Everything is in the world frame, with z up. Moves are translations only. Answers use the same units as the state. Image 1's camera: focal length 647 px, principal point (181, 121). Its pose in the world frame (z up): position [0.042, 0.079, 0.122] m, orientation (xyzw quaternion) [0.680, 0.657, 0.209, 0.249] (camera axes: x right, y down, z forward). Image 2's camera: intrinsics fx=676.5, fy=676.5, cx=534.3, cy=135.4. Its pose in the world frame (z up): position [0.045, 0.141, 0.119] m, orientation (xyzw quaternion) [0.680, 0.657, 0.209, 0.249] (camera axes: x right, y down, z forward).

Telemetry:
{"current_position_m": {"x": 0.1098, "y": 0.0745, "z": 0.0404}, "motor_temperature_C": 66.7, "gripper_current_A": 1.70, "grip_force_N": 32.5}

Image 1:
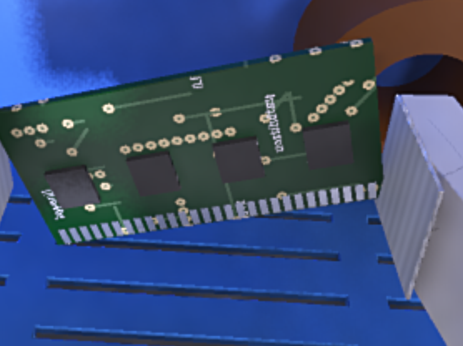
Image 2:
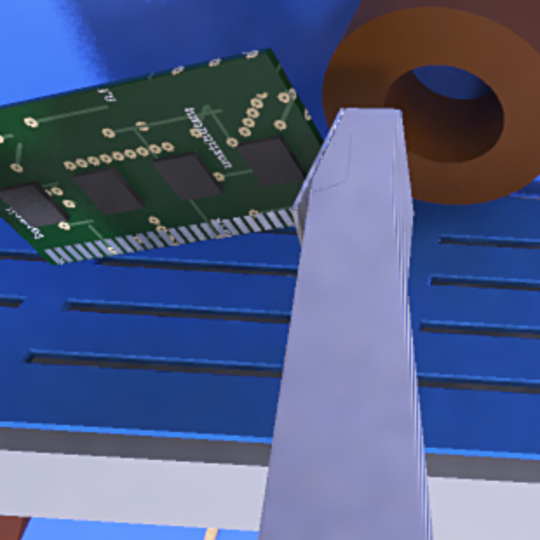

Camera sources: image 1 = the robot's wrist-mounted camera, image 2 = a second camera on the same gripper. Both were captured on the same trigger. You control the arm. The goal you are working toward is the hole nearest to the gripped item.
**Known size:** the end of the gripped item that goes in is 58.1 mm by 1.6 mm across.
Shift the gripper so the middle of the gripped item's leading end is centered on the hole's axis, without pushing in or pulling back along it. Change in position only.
{"x": -0.0002, "y": -0.0020, "z": -0.0001}

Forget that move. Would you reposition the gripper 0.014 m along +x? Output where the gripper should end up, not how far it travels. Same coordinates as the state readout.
{"x": 0.1238, "y": 0.0745, "z": 0.0404}
